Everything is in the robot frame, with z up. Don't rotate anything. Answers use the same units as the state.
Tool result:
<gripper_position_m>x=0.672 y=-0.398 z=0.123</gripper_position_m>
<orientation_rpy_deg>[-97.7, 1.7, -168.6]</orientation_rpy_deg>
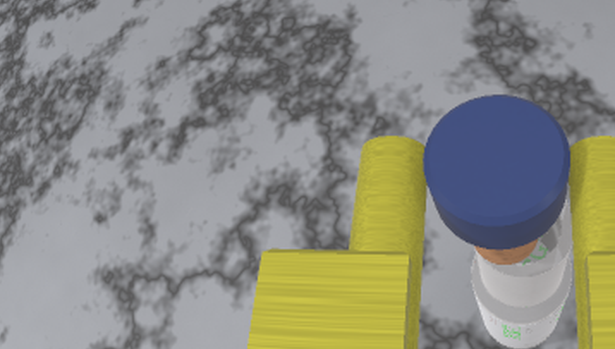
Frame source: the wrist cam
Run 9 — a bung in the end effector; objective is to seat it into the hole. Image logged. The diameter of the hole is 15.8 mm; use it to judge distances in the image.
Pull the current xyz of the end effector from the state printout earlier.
x=0.672 y=-0.398 z=0.123
